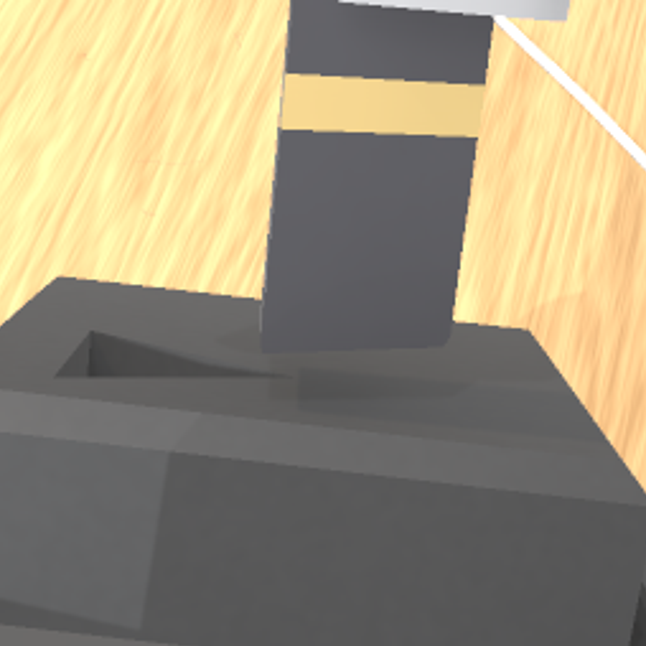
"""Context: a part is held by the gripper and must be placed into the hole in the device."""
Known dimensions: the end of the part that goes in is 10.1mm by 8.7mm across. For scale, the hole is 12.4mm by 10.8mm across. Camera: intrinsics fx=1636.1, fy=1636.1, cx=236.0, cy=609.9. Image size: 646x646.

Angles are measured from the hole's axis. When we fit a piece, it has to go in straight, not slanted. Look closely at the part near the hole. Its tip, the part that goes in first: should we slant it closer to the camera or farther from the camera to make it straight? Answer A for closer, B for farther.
A
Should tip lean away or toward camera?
toward
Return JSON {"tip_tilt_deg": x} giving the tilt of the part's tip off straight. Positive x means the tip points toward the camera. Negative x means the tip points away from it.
{"tip_tilt_deg": -2}
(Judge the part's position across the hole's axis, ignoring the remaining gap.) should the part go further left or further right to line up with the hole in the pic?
further left
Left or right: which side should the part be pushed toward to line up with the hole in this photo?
left
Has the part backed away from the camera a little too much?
No
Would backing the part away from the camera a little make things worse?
No
